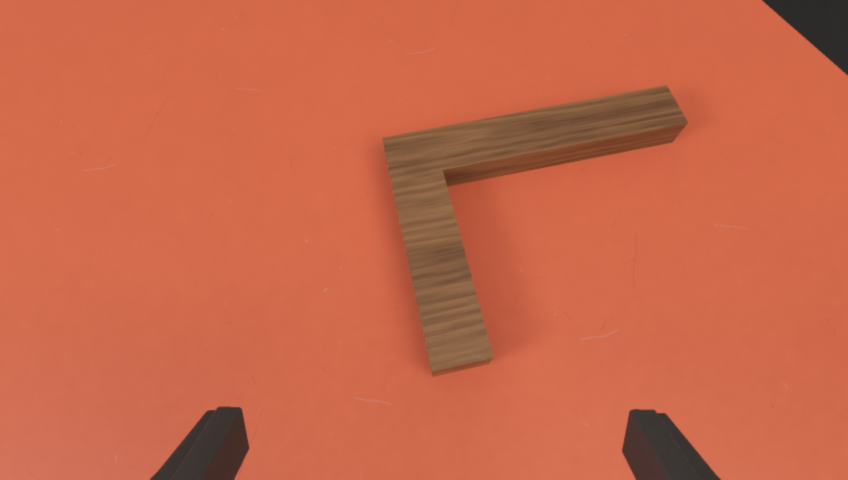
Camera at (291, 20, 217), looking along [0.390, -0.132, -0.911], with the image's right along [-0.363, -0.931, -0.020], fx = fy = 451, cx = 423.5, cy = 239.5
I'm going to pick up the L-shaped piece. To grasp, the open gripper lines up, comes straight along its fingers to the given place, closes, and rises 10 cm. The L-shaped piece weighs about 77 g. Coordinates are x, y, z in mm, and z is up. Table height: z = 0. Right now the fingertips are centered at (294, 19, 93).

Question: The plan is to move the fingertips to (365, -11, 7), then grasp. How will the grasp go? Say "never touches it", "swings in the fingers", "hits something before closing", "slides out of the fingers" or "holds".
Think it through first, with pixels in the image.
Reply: Open fingertips: (339, 266) and (533, 266)
Their height above the table: 7 mm
Way in: clear.
The fingers overlap it by 20 mm from their tips.
Width at the pads: 32 mm
Once gripped, the pads press on it head-on.
Weight: about 77 g
Center of mass: (499, 184)
The pads can hold that.
Answer: holds

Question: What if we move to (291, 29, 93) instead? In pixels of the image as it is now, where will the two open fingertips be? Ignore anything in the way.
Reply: (206, 456) and (592, 459)

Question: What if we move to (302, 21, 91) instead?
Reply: (234, 400) and (598, 403)

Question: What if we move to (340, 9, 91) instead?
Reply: (247, 264) and (566, 263)

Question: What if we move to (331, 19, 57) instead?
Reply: (262, 327) and (530, 328)
